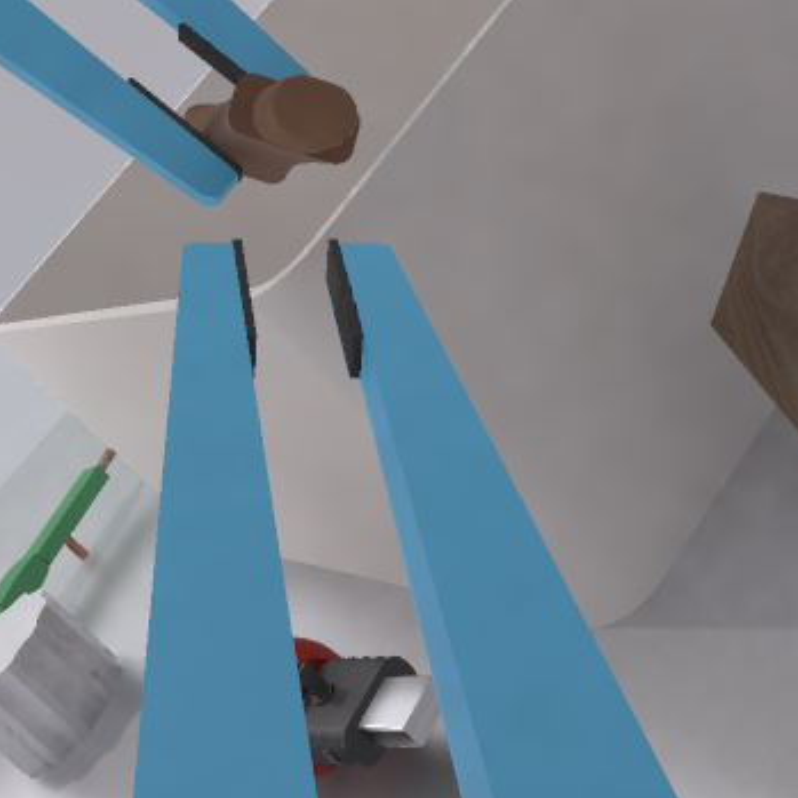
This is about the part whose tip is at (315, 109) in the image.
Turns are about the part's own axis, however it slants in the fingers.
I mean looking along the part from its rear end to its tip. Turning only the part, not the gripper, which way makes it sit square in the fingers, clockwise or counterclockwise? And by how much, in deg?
counterclockwise, 26 degrees
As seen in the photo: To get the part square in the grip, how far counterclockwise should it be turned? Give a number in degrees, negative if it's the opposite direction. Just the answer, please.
-26
